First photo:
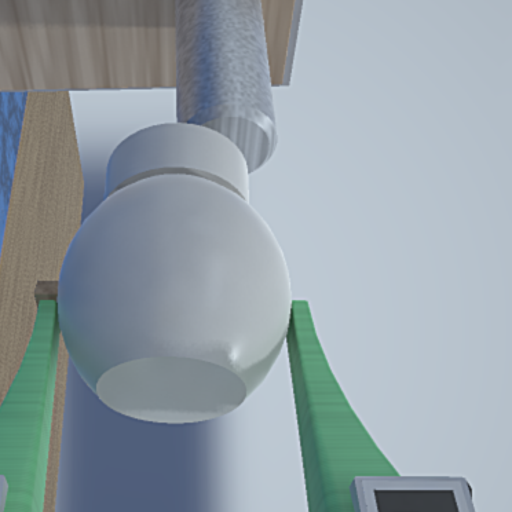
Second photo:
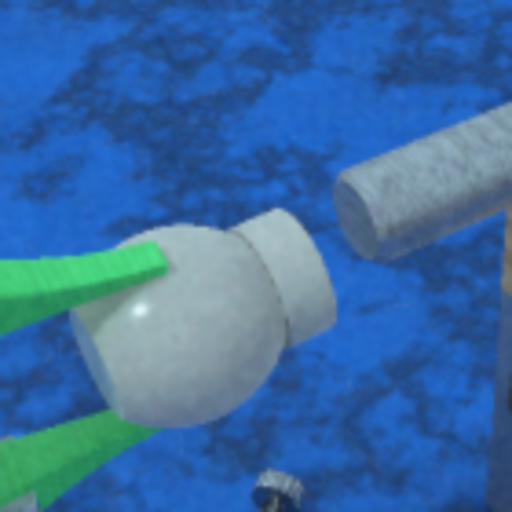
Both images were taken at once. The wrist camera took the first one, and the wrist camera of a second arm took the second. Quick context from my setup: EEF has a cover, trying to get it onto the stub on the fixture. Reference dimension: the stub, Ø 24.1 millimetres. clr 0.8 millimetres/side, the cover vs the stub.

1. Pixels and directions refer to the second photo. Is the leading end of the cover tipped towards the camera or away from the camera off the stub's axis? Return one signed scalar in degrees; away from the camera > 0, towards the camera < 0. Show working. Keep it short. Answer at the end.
If it were straight, the cover would be seen about 70° from end-on
It's seen about 72° from end-on
Its rear end leans 72 - 70 = 2° away from the camera, so its leading end points towards the camera
=> -2
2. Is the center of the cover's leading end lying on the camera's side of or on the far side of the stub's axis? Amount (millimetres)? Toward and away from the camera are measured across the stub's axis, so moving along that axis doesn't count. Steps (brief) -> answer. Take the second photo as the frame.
The second photo: leading end at (302, 268), stub at (355, 220)
The first photo: leading end at (176, 176), stub at (227, 149)
Let g be the gap along the axis, d the offset away from the second photo's camera, and s the offset downward in the second photo
s ≈ 5.5 mm
In the second photo it looks 16.1 mm out along the axis: 0.92 g + 0.39 d = 16.1
In the first photo it looks 4.8 mm out along the axis: 0.7 g - 0.56 d + 0.45 s = 4.8
Solving: g = 12.6 mm, d = 11.6 mm
=> far side, 11.6 mm
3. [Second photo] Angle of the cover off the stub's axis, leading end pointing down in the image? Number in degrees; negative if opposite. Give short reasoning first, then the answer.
Leading end at (302, 268)
50 mm back along its center line: (112, 357)
If it were straight, that would be at (111, 352)
The difference has a component of 5.0 px down in the image
At about 4.43 px/mm, that's 5.0 / 4.43 = 1.1 mm
Its rear end leans asin(1.1 / 50) = 1° that way, so its leading end points up in the image
=> -1
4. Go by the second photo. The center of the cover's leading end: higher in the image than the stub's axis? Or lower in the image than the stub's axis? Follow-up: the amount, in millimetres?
lower, 5.5 mm
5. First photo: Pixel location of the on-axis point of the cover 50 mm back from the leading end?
(171, 373)
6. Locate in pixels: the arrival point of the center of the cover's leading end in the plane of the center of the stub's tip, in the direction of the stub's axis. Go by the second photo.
(347, 249)
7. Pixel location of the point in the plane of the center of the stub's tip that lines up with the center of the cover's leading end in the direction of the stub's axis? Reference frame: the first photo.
(176, 136)
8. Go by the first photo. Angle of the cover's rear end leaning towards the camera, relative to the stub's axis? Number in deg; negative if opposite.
0
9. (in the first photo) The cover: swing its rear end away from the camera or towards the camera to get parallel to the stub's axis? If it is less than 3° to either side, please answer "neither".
neither
